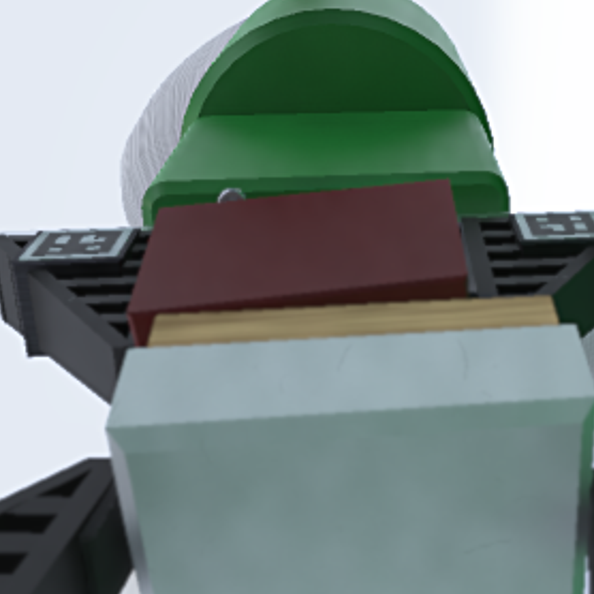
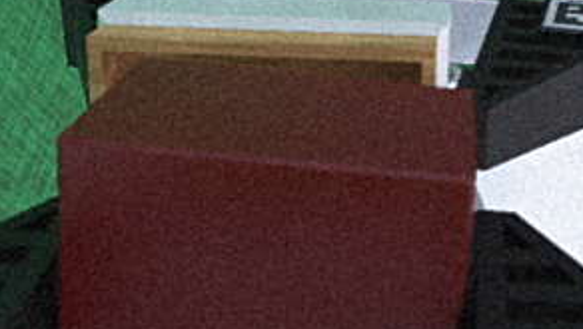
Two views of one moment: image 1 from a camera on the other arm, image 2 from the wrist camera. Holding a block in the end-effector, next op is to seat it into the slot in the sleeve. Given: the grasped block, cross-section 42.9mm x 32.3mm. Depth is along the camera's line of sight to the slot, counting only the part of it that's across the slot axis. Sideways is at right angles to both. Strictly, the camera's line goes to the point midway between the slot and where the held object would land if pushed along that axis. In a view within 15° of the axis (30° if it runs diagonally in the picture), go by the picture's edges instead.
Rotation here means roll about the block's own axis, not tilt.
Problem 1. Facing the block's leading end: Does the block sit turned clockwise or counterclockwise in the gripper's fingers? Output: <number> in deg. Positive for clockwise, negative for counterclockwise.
-4
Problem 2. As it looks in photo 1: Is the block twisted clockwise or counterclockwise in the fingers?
Counterclockwise
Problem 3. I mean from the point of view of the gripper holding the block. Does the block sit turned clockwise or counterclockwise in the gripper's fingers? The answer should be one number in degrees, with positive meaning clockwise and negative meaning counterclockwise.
4
